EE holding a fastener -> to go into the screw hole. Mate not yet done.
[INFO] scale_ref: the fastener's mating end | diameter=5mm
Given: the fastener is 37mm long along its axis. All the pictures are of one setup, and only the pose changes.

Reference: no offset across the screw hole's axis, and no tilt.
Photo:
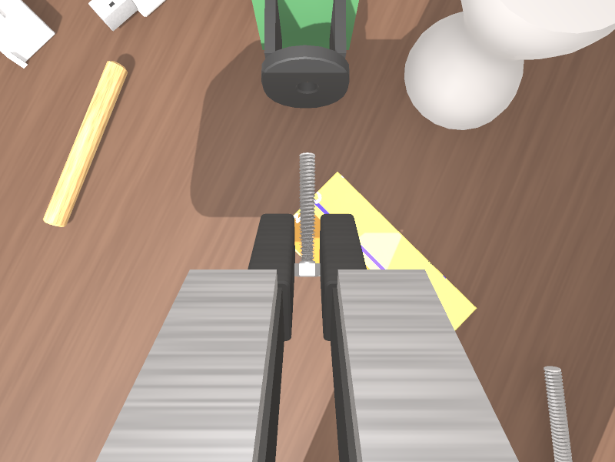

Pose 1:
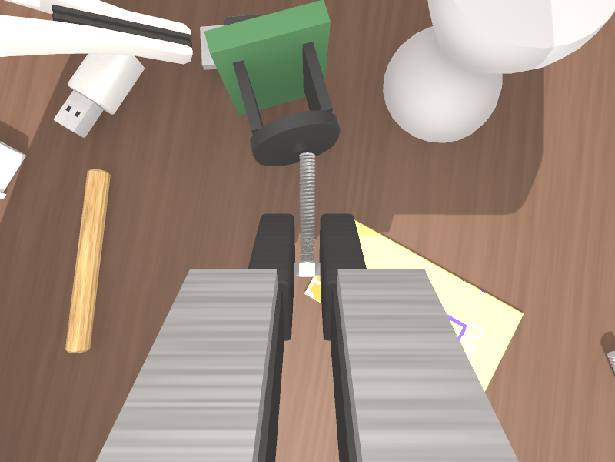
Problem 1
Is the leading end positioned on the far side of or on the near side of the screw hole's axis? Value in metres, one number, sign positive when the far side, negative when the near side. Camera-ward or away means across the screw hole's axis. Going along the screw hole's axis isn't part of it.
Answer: +0.002
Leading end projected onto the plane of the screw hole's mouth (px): (305, 148)
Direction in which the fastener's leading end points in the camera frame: [0.00, -1.00, 0.07]

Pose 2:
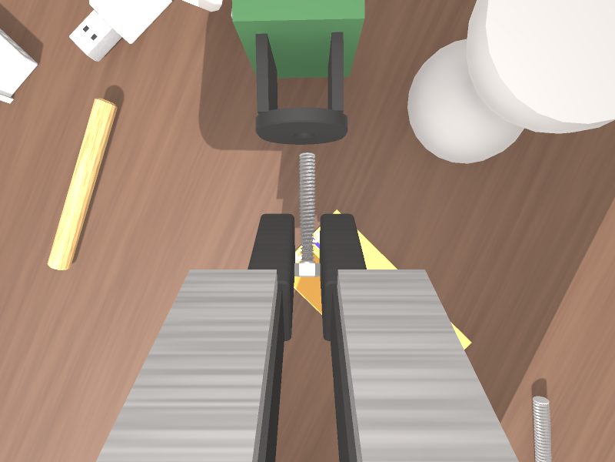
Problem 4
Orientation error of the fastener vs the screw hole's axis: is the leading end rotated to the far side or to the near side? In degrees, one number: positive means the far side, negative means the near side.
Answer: +8
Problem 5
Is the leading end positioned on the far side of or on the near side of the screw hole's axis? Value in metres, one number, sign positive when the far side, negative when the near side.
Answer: +0.003
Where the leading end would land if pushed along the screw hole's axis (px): (307, 137)
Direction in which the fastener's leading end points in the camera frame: [0.00, -1.00, 0.07]
